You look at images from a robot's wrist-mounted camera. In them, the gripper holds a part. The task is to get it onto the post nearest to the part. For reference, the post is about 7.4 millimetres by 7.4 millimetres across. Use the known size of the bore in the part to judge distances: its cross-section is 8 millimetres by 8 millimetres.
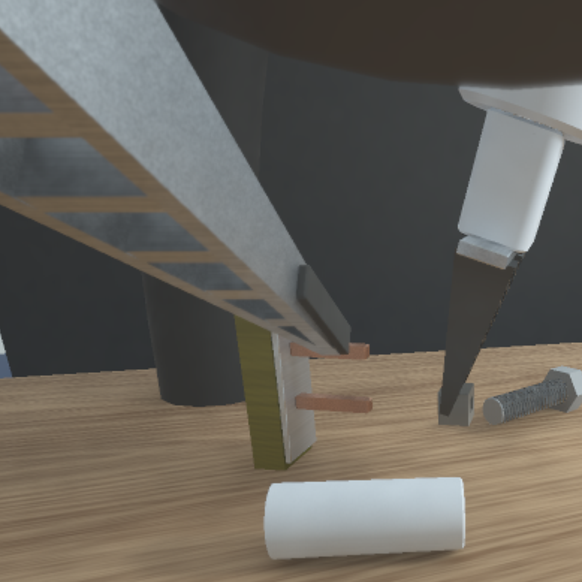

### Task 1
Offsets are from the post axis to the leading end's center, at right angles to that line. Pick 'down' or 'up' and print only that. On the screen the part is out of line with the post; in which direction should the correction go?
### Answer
down

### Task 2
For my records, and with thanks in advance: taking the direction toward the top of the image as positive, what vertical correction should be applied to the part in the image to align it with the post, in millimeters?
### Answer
-3.8 mm
